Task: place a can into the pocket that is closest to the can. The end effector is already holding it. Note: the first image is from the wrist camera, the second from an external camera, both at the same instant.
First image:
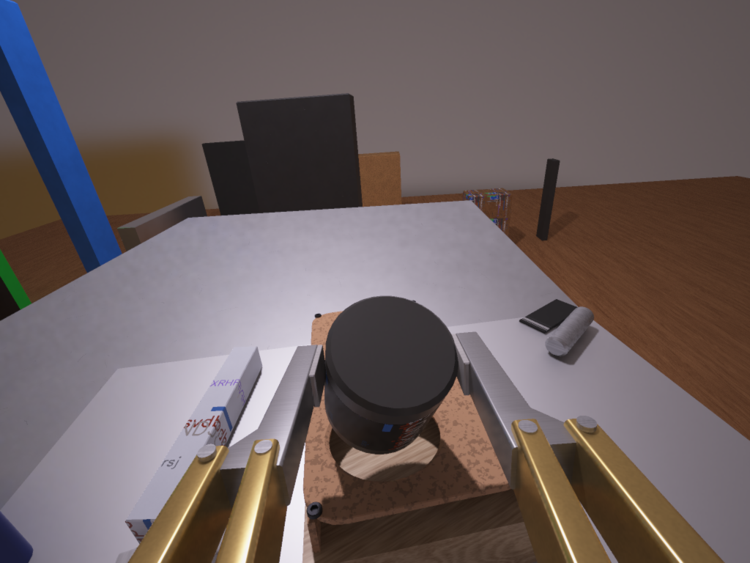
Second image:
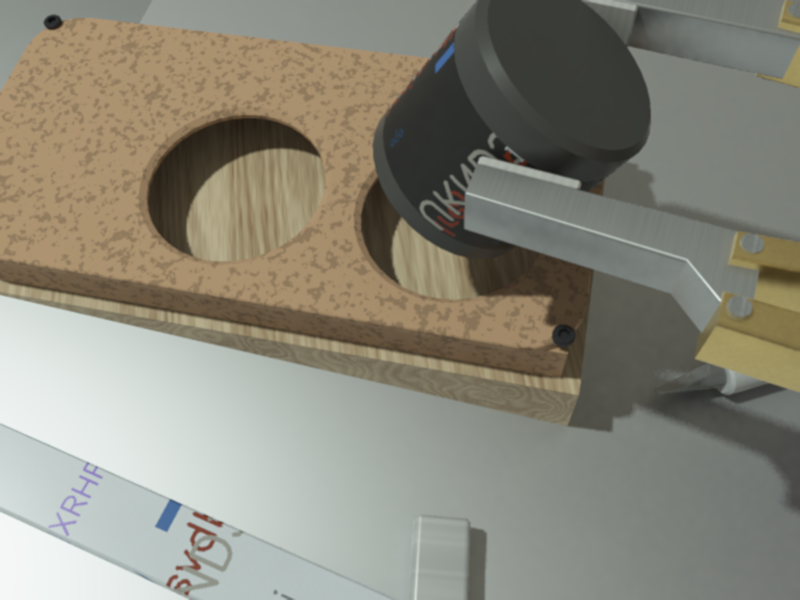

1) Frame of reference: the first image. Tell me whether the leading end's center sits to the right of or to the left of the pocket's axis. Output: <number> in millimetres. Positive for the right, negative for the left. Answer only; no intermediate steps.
-2.0
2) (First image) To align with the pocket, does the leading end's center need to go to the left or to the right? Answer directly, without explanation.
Right
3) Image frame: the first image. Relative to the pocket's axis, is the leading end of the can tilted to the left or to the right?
Left
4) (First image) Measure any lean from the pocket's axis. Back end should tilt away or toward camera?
away
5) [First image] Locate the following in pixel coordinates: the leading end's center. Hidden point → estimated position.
(377, 398)
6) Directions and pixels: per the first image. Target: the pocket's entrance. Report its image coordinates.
(384, 430)
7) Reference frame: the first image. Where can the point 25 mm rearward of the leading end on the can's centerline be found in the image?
(383, 377)
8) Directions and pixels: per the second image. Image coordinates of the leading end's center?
(451, 179)
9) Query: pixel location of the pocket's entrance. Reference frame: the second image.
(454, 213)
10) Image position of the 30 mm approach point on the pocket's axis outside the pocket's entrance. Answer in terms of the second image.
(454, 151)
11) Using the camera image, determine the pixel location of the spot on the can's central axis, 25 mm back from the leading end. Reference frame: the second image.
(503, 128)
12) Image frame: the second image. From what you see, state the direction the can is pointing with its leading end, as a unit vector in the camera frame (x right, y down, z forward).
[-0.49, 0.42, 0.76]
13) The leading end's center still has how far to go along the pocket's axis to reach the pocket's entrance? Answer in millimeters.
19.7 mm
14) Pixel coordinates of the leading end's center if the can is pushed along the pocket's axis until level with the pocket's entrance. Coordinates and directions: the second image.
(451, 218)
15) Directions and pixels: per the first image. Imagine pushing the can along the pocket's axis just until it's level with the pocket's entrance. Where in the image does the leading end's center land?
(380, 430)
